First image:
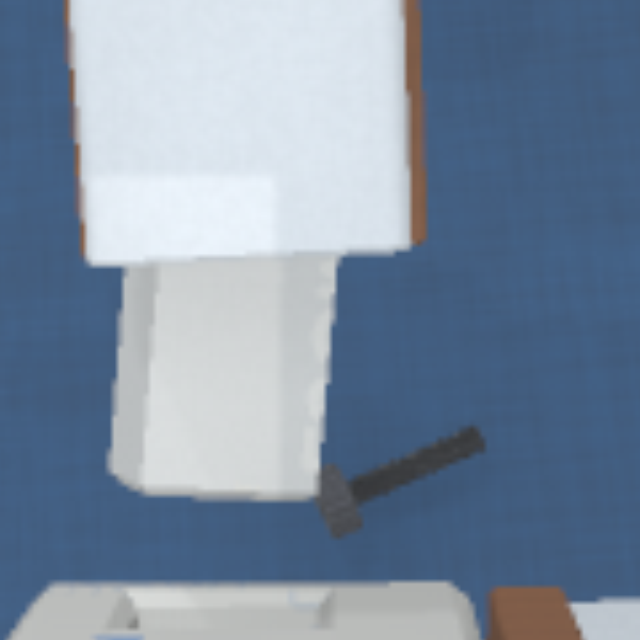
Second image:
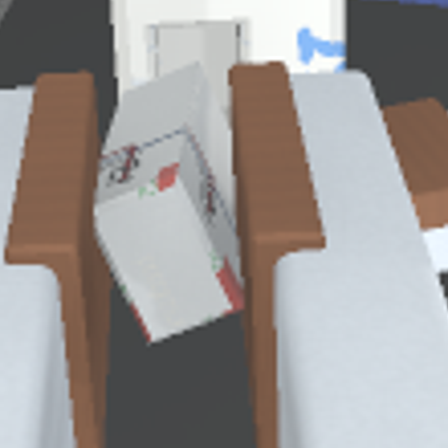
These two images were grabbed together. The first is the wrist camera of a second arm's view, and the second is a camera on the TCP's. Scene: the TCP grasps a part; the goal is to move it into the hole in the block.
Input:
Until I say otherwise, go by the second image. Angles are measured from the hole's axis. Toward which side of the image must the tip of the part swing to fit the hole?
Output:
Left

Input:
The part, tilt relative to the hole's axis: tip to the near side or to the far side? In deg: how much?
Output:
far side, 6°

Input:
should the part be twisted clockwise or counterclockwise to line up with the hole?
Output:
clockwise

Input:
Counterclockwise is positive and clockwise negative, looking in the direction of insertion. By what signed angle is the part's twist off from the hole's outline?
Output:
+22°

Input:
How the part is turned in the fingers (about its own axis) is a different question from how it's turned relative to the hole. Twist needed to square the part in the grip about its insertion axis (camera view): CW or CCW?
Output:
CW

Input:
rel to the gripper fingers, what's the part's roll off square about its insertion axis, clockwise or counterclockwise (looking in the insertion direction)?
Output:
counterclockwise

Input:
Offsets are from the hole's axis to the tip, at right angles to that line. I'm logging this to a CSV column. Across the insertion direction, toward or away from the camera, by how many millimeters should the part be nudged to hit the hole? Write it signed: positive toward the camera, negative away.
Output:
1.0

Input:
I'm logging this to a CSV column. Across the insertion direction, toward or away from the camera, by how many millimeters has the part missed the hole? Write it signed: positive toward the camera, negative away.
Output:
-1.0

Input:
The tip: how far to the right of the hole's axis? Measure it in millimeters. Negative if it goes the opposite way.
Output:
-2.1

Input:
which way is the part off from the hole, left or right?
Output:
left
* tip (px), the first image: (210, 491)
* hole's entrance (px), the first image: (222, 608)
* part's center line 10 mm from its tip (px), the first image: (220, 374)
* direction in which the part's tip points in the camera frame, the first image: [-0.08, 0.99, 0.10]
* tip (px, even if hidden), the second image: (186, 128)
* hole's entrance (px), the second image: (200, 87)
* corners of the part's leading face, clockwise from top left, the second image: (131, 93), (195, 66), (242, 163), (178, 189)
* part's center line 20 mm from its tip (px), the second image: (174, 195)
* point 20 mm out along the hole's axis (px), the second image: (206, 160)
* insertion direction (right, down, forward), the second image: [0.02, -0.33, 0.94]
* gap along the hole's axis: 9.7 mm
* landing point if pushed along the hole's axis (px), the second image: (185, 95)
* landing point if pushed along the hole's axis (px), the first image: (213, 602)
